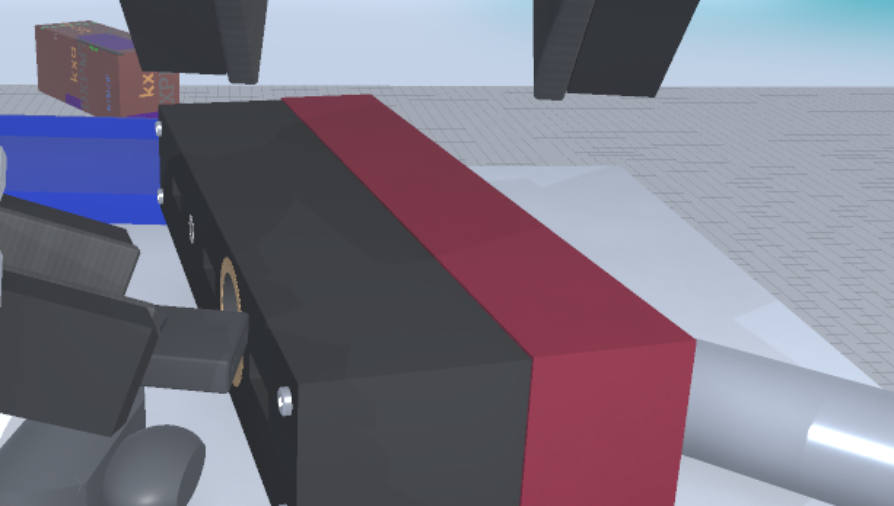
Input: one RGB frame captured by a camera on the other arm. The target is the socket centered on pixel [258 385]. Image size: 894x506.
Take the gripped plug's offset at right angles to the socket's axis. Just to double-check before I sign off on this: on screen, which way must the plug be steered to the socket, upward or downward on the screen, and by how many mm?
Downward, 5.1 mm

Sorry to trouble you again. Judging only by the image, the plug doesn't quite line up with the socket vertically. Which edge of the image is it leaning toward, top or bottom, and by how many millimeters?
Top, 5.1 mm

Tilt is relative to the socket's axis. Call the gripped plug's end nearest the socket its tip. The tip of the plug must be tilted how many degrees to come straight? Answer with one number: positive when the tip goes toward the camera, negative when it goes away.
-17°

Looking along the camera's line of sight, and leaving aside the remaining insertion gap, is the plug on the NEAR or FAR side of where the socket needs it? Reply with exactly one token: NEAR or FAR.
NEAR

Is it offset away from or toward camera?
Toward

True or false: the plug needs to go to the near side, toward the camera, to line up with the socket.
False

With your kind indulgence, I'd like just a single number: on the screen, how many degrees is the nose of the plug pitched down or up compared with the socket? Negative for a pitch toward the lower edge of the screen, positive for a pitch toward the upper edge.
-11°

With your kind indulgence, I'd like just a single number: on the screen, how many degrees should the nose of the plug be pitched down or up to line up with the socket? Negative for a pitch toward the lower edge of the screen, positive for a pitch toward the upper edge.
+11°
